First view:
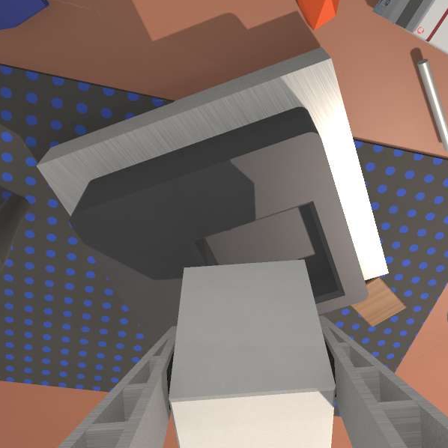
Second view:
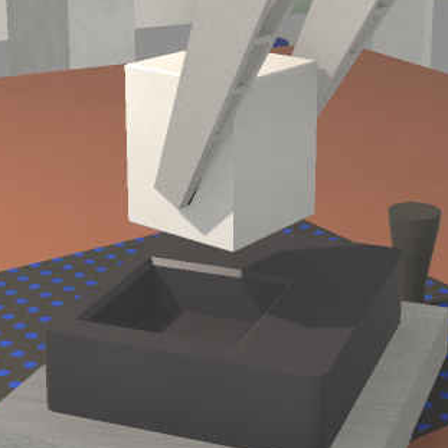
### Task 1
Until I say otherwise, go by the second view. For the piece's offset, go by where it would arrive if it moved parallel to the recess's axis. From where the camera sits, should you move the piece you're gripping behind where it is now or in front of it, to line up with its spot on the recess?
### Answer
In front
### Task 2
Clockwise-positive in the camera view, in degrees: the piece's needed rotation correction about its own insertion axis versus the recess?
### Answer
-17.2°
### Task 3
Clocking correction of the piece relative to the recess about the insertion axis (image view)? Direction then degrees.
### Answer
CCW 17.2 deg
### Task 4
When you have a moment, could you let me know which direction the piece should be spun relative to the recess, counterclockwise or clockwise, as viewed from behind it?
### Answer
Counterclockwise
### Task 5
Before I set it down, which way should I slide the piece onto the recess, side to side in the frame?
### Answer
Left
